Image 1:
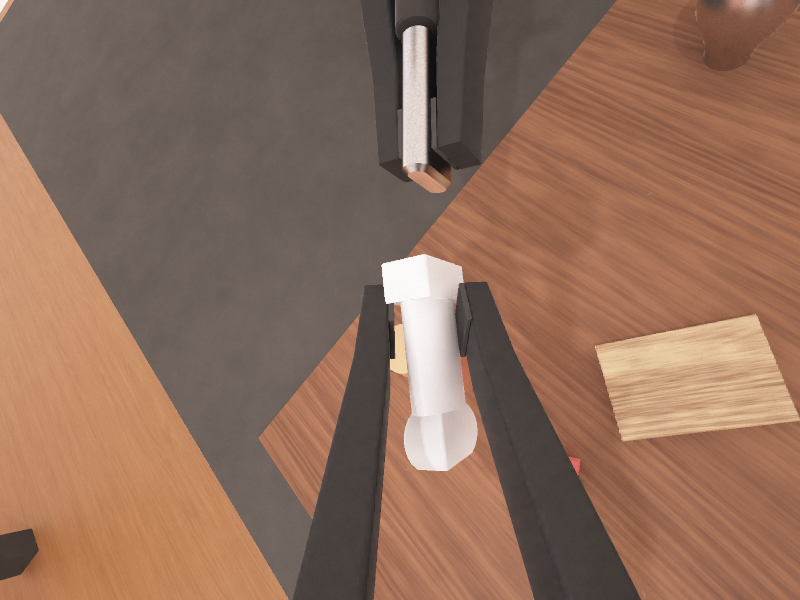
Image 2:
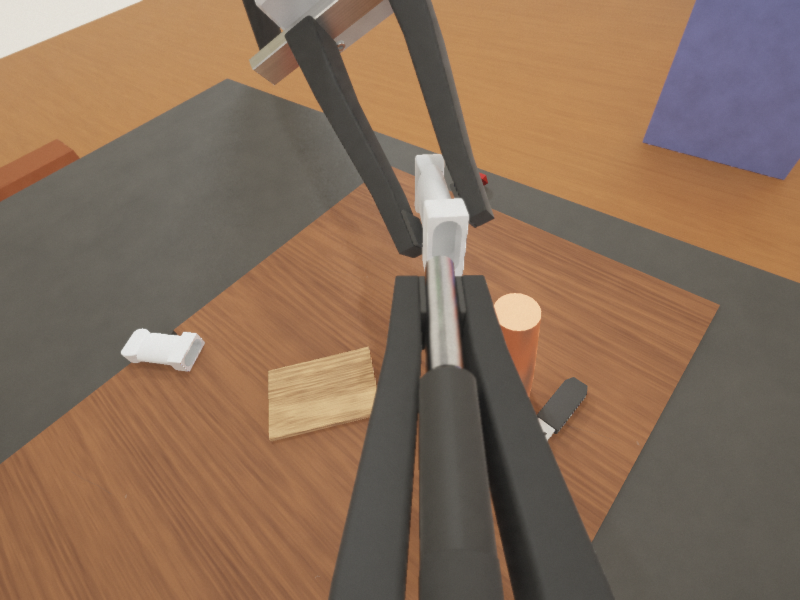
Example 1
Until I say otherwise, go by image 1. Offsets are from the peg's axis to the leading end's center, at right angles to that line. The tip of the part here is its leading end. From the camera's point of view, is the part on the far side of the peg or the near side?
The far side

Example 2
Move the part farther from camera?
No

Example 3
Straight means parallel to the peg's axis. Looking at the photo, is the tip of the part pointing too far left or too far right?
It's pointing too far left.

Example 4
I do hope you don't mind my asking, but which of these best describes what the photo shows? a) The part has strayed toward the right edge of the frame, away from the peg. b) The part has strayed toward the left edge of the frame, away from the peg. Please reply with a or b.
b

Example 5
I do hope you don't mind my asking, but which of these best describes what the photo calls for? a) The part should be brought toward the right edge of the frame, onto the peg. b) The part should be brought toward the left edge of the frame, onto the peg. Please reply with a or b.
a
